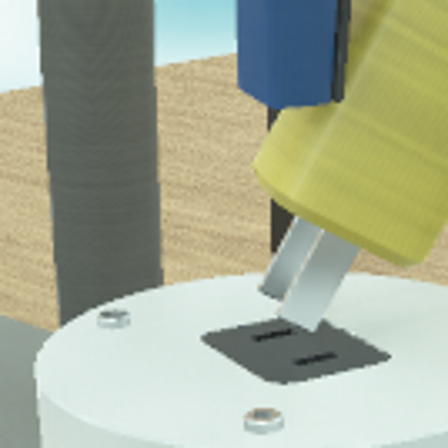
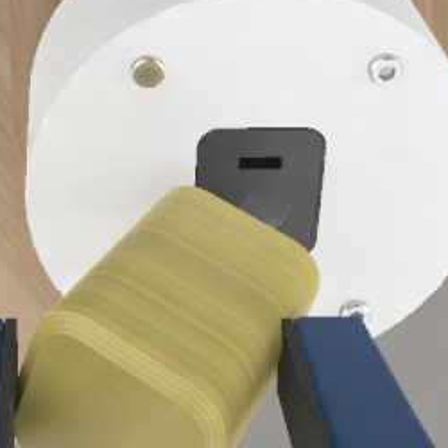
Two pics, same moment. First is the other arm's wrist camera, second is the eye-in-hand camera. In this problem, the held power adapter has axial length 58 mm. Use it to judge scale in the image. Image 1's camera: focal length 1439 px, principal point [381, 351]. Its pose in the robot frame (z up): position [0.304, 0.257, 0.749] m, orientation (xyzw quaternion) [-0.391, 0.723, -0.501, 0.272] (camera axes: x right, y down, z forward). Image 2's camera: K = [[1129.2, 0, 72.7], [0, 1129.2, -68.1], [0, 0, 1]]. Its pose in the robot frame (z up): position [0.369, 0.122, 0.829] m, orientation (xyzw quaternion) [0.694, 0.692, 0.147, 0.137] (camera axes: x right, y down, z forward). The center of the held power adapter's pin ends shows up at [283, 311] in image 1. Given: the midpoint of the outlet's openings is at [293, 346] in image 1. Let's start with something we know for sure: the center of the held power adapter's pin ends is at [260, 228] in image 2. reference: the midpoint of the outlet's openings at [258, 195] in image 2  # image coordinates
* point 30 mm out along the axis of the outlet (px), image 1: [289, 154]
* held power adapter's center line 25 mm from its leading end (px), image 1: [362, 168]
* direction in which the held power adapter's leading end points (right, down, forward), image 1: [-0.48, 0.86, 0.17]
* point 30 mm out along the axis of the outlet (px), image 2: [292, 322]
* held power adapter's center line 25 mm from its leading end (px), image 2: [204, 303]
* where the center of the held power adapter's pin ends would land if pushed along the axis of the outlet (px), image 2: [255, 210]
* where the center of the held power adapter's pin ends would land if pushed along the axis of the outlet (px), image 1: [284, 340]
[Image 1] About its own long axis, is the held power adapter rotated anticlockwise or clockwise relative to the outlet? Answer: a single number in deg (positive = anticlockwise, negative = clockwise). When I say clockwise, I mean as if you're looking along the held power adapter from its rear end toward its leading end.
-16
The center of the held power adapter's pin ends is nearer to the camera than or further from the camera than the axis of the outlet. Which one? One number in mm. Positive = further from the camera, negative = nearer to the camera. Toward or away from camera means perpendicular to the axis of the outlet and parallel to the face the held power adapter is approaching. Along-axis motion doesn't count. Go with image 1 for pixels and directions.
+3
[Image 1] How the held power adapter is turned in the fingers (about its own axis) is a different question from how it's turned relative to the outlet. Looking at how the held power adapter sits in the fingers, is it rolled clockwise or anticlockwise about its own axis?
clockwise
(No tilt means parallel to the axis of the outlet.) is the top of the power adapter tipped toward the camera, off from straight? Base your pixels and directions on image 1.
no
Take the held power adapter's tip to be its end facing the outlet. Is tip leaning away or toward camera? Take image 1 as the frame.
toward
